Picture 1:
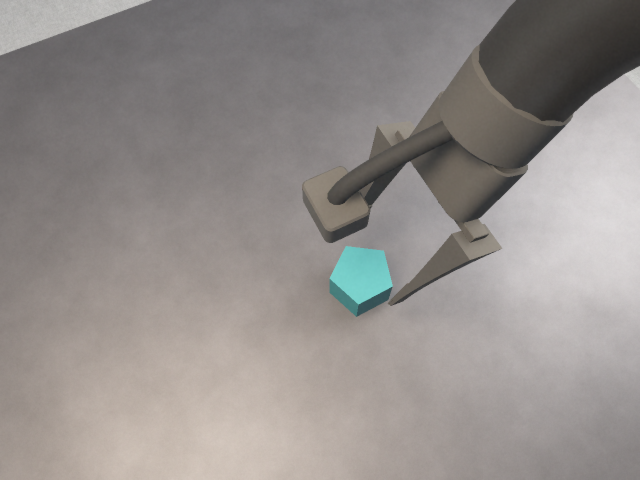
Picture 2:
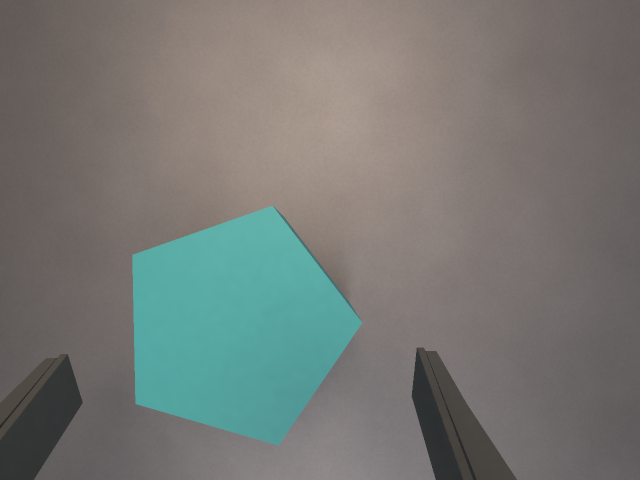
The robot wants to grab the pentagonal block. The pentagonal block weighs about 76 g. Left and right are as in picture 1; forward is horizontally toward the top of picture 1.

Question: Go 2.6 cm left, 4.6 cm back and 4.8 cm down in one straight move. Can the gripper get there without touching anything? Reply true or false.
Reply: false
